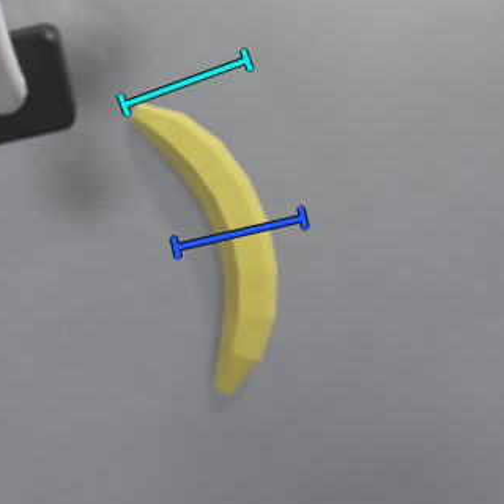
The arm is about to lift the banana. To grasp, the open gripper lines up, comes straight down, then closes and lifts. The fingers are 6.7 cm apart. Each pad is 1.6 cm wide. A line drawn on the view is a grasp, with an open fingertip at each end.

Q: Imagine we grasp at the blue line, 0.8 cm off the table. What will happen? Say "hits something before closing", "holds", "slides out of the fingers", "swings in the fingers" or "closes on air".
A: holds
